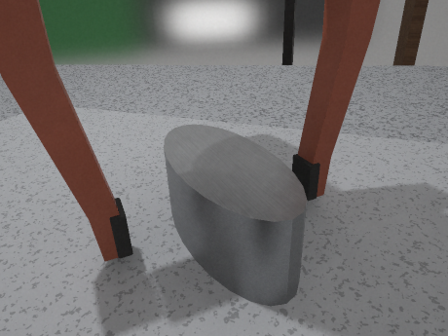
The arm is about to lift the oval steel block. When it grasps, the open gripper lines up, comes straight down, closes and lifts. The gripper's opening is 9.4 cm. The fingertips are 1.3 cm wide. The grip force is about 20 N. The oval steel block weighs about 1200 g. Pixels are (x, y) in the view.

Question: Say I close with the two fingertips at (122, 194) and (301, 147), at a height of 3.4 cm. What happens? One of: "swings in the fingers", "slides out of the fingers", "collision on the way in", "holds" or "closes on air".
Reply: holds
